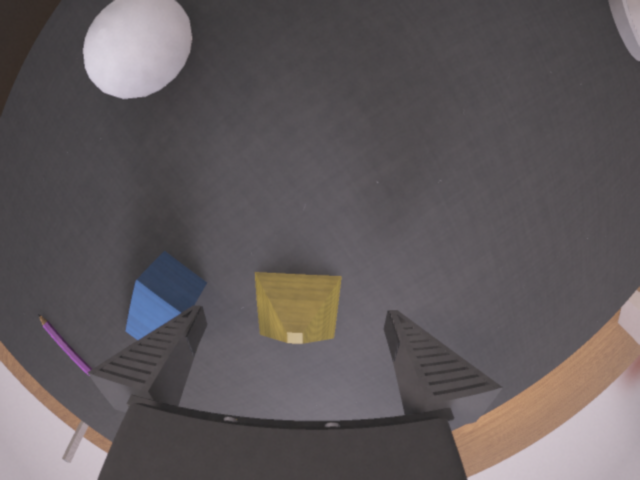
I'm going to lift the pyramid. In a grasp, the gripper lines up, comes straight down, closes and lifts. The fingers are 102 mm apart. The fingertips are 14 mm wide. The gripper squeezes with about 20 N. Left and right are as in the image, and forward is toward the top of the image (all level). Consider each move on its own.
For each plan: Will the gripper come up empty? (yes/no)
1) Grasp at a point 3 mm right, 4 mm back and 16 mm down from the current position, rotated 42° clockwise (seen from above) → yes
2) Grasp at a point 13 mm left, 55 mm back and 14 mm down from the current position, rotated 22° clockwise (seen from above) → yes
